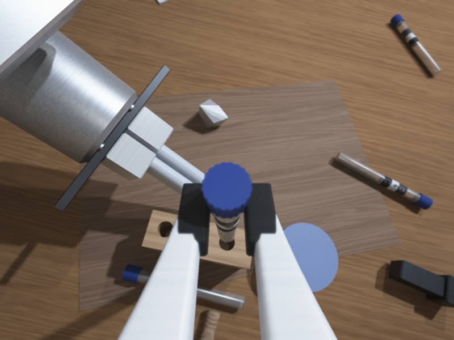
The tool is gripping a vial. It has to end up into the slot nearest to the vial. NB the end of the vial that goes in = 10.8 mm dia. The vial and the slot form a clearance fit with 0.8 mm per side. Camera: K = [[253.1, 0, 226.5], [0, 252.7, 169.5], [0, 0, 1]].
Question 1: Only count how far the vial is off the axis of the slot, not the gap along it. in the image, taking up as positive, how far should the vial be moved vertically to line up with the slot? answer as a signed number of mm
-2.4 mm

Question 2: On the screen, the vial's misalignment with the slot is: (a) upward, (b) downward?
(a) upward

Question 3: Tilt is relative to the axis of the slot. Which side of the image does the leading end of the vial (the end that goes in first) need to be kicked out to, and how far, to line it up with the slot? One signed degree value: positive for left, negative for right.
5°

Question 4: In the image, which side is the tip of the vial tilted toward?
Right

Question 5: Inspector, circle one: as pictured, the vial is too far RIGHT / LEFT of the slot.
Left

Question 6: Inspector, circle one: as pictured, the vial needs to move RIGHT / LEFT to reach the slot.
Right

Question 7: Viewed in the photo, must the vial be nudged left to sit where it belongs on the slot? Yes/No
No
